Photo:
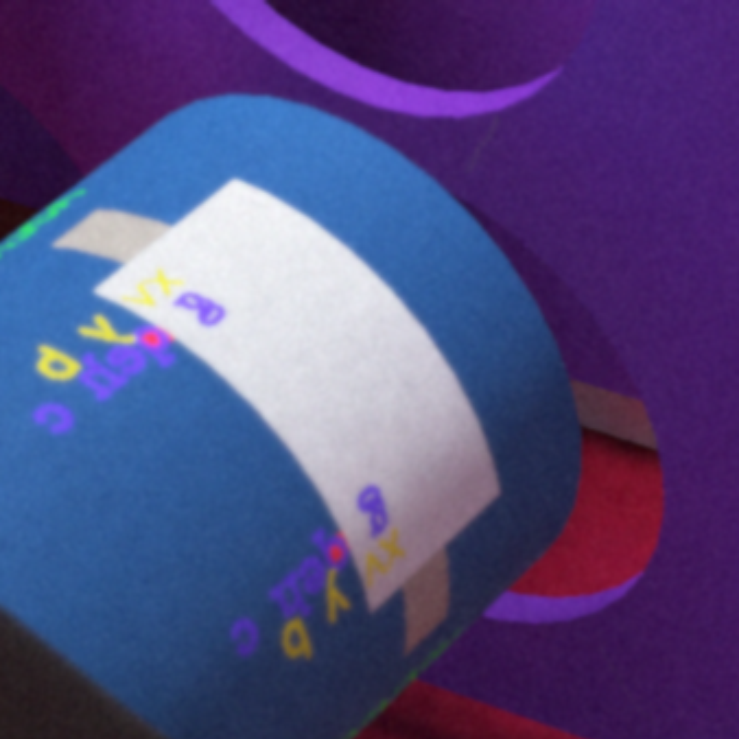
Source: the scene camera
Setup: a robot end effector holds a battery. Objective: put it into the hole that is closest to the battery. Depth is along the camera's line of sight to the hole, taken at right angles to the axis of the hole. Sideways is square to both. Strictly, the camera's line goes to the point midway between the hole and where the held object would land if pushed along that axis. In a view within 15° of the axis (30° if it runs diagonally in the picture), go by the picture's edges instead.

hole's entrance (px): (424, 397)
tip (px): (351, 344)
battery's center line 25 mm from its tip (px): (71, 583)
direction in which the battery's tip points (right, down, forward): [0.50, -0.59, 0.64]
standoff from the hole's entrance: 5.5 mm
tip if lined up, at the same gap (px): (373, 448)
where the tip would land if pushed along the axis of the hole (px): (404, 293)

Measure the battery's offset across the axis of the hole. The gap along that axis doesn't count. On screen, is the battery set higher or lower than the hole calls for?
higher

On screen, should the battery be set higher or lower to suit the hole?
lower

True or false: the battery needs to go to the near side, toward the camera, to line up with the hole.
False

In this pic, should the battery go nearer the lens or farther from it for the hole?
Farther
